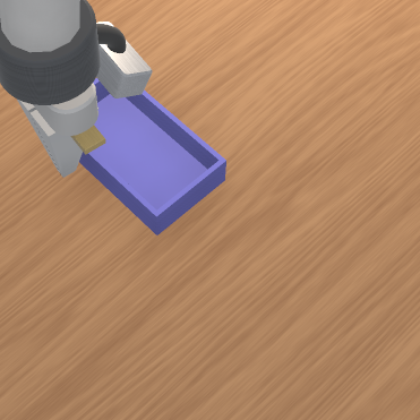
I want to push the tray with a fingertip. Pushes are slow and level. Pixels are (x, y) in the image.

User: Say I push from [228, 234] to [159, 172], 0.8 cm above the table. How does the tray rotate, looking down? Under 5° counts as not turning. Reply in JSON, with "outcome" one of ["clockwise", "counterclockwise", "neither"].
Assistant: {"outcome": "neither"}
